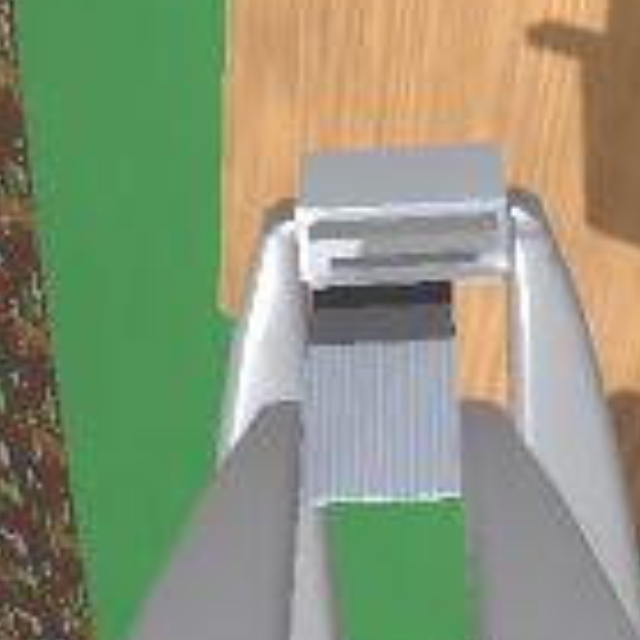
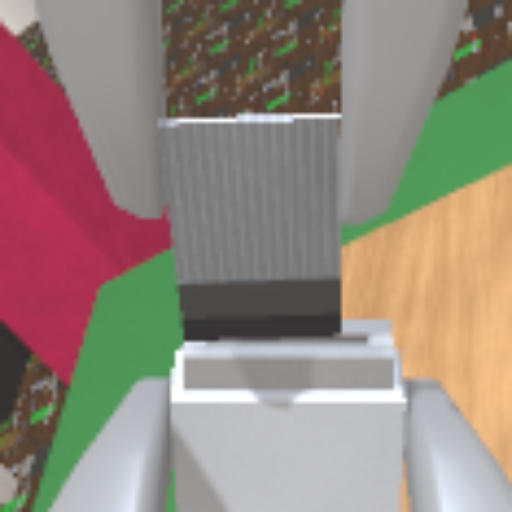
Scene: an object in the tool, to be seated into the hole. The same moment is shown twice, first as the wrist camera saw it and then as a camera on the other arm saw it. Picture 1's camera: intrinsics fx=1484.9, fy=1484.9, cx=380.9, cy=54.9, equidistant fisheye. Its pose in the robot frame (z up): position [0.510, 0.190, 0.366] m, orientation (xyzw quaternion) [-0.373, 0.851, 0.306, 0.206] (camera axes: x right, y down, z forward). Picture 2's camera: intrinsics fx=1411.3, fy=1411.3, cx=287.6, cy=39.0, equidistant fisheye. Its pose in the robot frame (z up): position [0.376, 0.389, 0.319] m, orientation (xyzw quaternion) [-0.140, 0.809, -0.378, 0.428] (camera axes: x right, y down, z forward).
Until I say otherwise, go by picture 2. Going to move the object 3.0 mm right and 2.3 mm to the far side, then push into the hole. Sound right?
Not yet. Tilt the object's tail end 15° to the far side, pivoting on its tip. Then make that move, and push it straight in.

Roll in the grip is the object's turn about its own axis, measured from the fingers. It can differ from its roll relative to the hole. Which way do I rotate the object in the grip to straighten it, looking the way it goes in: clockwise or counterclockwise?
clockwise

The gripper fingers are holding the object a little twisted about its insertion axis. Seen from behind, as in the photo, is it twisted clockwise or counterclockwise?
Counterclockwise
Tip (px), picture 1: (382, 286)
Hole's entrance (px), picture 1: (404, 262)
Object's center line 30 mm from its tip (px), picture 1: (380, 473)
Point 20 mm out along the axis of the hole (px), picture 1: (407, 346)
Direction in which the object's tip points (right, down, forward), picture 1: [0.01, -0.60, 0.80]
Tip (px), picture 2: (262, 335)
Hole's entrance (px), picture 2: (288, 338)
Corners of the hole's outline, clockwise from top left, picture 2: (209, 333), (367, 333), (367, 342), (208, 342)
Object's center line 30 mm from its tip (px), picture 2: (250, 145)
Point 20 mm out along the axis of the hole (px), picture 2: (288, 192)
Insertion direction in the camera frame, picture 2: [0.00, 0.92, 0.39]
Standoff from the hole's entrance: 2.1 mm
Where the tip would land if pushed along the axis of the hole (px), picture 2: (262, 349)
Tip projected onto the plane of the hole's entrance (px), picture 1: (382, 278)
